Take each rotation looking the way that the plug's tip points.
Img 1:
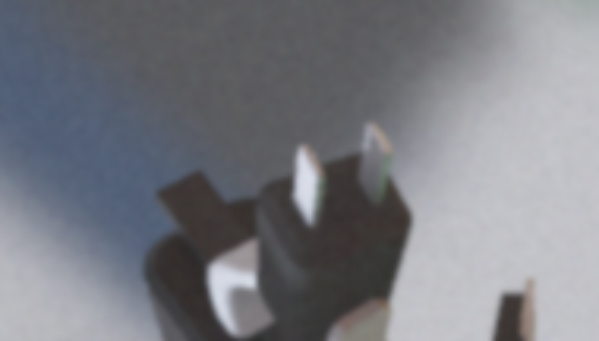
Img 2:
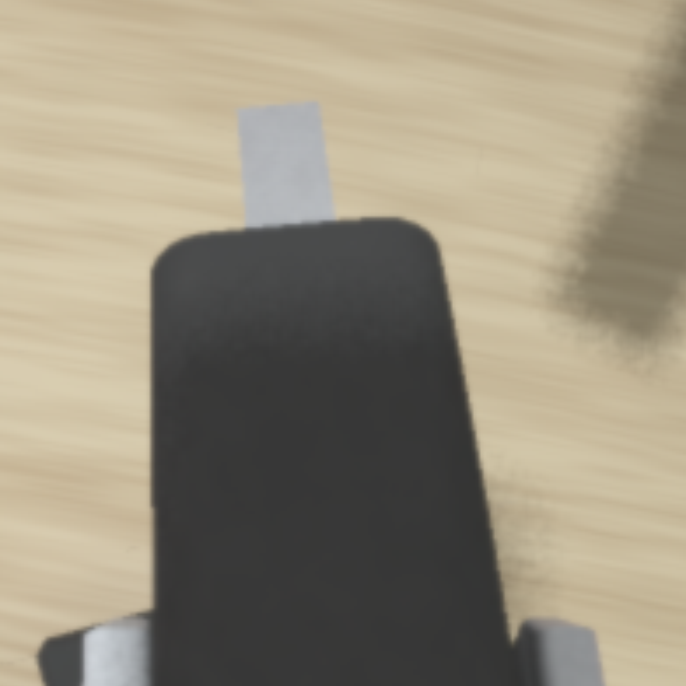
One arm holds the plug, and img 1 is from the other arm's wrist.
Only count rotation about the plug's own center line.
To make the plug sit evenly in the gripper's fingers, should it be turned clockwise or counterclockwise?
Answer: clockwise
